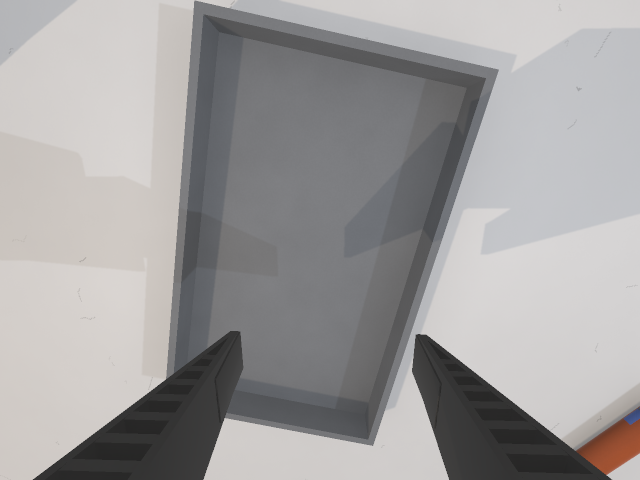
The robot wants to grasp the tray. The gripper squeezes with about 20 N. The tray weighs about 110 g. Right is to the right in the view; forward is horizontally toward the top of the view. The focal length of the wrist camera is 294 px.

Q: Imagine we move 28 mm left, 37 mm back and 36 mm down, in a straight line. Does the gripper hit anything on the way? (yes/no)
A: no

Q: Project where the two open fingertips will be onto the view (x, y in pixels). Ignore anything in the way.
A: (215, 366) and (337, 368)
